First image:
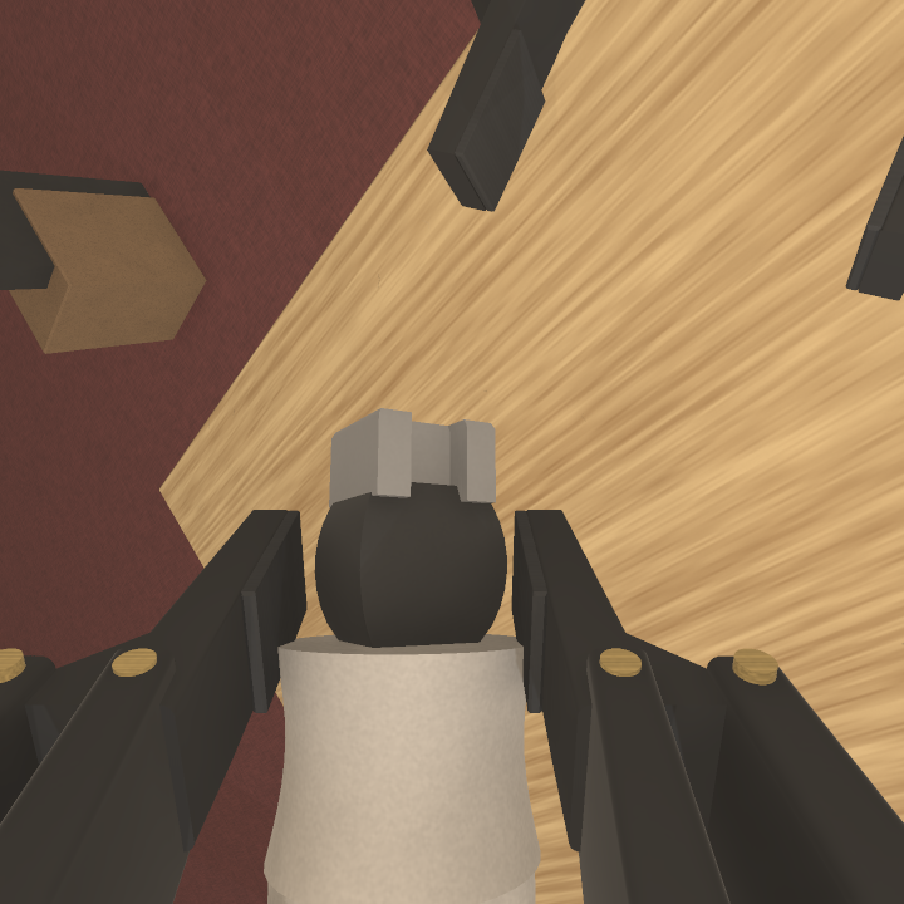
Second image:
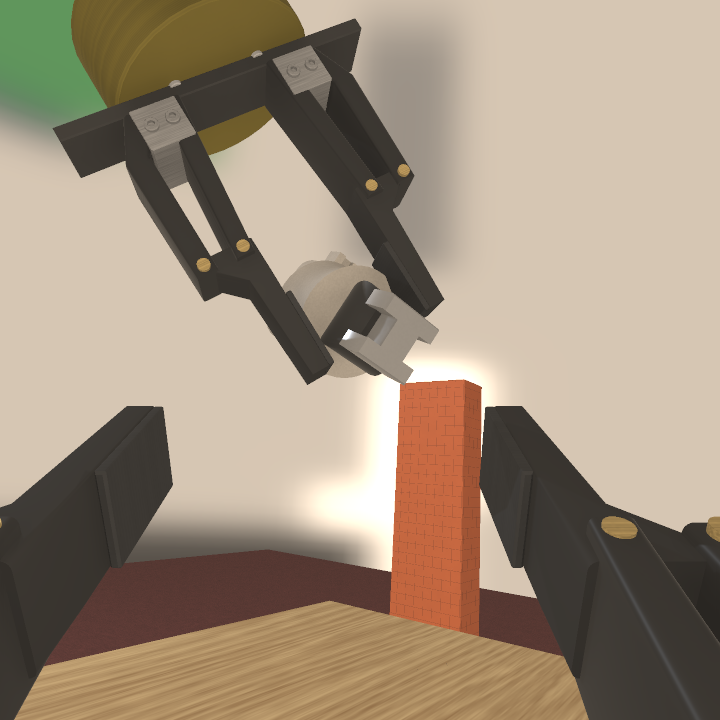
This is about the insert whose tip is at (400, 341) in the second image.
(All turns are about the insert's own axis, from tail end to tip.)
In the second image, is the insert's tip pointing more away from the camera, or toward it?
toward
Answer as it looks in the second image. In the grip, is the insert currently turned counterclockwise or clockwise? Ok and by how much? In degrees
counterclockwise, 30 deg
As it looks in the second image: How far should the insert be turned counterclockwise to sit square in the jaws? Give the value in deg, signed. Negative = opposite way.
-30
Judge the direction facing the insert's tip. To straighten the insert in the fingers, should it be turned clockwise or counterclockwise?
clockwise
